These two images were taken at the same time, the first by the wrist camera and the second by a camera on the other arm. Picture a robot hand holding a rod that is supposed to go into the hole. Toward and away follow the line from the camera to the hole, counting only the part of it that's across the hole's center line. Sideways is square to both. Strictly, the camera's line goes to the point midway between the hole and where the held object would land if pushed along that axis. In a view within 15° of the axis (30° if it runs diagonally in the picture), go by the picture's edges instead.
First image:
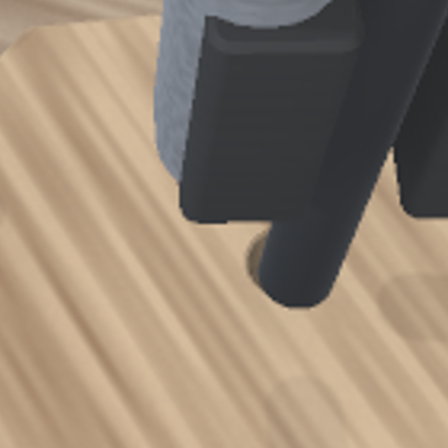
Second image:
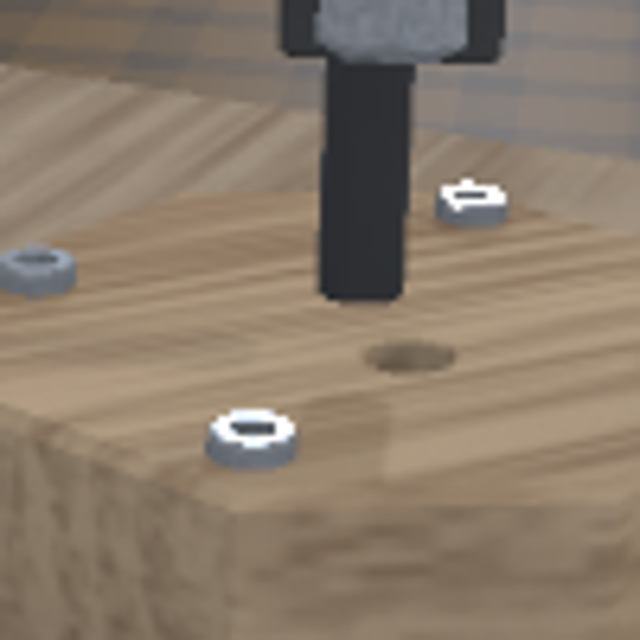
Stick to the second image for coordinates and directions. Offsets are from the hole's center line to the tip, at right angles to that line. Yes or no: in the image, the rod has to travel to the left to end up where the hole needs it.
No

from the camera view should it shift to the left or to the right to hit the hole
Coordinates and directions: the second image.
to the right
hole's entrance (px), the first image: (286, 263)
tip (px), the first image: (296, 274)
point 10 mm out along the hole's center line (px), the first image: (303, 213)
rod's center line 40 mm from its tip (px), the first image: (391, 4)
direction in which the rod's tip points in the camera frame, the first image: [-0.01, 0.44, 0.90]
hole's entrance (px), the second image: (406, 355)
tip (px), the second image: (360, 289)
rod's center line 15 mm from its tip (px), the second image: (368, 113)
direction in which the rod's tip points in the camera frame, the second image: [-0.07, 0.95, 0.30]
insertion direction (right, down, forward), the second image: [-0.07, 0.95, 0.30]
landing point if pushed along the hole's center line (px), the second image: (357, 352)
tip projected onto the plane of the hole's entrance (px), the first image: (287, 300)
